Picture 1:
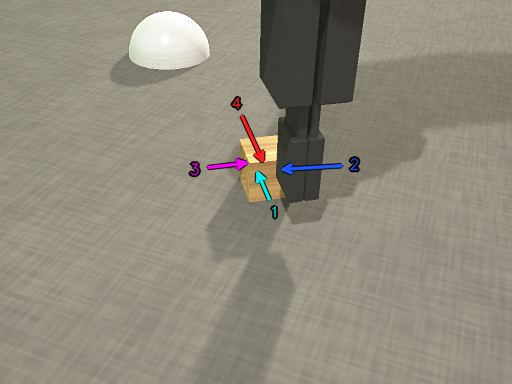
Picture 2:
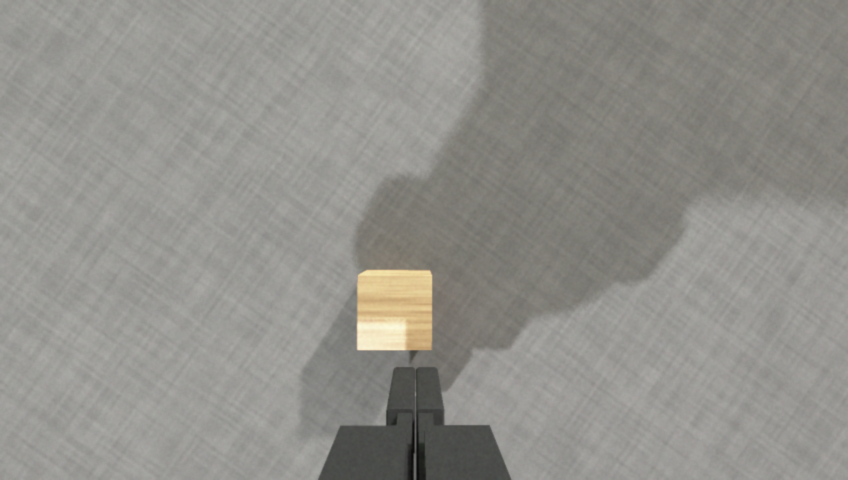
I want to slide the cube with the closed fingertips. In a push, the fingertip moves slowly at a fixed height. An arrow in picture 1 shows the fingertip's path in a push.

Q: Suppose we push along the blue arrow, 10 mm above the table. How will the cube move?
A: It slides along with almost no turn.
